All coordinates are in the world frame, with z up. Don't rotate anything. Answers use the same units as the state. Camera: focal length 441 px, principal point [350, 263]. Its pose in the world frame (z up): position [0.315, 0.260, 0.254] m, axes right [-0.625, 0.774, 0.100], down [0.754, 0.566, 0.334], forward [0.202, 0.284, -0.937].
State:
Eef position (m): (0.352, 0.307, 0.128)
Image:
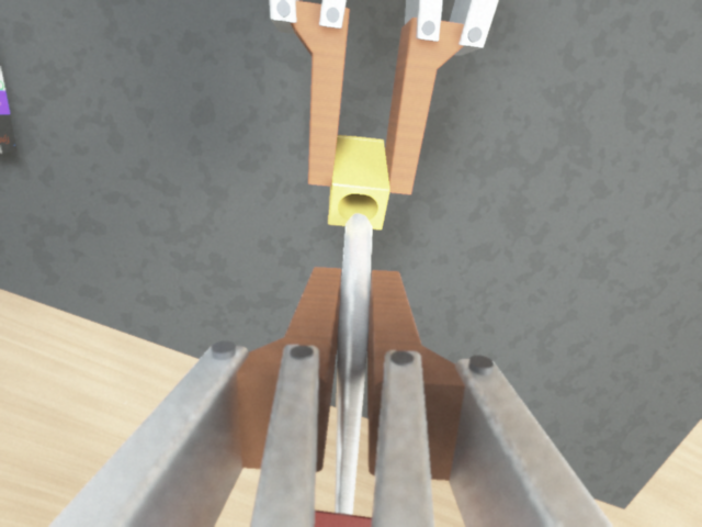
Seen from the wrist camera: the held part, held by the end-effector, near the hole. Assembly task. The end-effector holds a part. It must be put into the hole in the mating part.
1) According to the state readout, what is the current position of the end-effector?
(0.352, 0.307, 0.128)

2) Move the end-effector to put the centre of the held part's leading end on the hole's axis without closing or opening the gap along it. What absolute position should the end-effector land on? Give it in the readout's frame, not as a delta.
(0.350, 0.304, 0.129)
